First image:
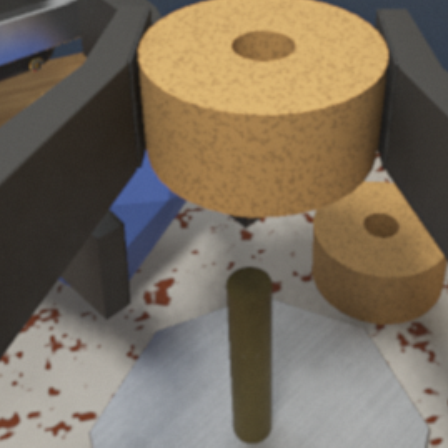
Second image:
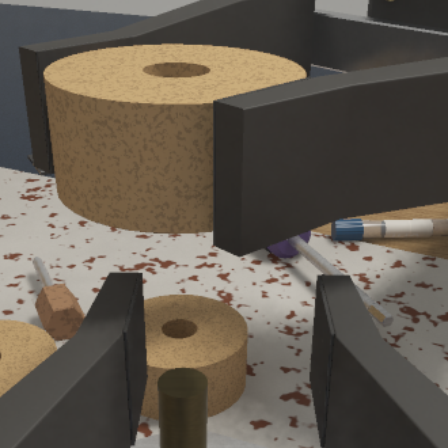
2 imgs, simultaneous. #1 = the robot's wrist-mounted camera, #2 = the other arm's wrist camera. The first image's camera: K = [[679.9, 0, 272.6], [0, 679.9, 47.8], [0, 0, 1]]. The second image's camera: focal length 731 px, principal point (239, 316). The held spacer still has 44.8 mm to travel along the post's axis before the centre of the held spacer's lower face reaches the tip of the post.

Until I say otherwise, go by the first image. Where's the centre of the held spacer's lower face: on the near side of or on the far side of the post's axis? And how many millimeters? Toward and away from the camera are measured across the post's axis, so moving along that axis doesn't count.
near side, 3.2 mm
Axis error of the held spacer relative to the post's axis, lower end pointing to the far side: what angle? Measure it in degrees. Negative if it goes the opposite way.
0
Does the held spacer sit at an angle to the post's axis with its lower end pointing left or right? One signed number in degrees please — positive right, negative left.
-1
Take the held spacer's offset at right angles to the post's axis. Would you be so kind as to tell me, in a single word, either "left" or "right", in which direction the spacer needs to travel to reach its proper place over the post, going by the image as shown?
left
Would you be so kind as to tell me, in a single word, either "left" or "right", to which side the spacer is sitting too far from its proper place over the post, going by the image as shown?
right
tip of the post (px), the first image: (249, 284)
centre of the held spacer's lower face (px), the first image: (262, 139)
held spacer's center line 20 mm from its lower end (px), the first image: (263, 54)
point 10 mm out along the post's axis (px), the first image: (248, 253)
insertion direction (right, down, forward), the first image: [0.00, 0.88, 0.47]
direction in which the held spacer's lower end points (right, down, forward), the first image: [-0.02, 0.88, 0.48]
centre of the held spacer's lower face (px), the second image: (179, 184)
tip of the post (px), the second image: (182, 382)
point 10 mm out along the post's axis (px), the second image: (182, 345)
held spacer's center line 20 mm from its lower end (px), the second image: (176, 80)
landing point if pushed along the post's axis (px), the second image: (181, 369)
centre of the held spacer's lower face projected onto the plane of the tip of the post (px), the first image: (264, 294)
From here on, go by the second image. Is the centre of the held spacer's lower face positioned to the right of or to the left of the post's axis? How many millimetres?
left, 0.1 mm
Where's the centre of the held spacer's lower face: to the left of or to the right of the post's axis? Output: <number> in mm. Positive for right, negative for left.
-0.1
